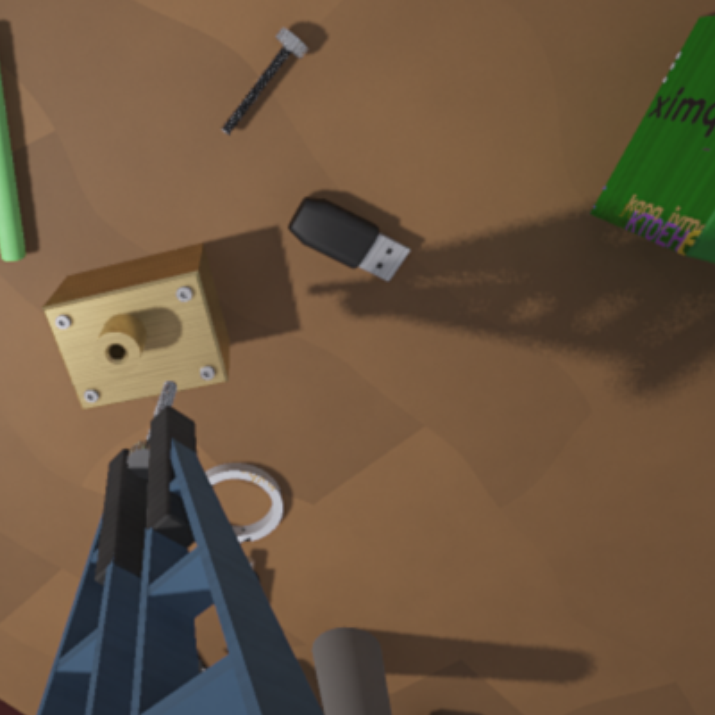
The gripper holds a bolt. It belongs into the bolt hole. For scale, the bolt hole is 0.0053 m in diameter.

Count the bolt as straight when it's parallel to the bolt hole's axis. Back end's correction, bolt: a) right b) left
a

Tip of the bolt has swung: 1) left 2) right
2

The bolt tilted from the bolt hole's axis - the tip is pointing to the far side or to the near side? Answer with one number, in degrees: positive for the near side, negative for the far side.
+6

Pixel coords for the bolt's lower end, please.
[170, 385]

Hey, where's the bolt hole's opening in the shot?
[116, 353]

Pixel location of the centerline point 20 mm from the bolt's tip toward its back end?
[156, 432]

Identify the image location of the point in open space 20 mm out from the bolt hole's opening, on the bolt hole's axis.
[102, 389]

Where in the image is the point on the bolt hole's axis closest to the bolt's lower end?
[111, 366]

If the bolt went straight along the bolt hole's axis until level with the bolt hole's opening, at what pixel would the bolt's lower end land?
[173, 372]

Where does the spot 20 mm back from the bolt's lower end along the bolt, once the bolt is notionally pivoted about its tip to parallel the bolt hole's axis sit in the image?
[162, 426]
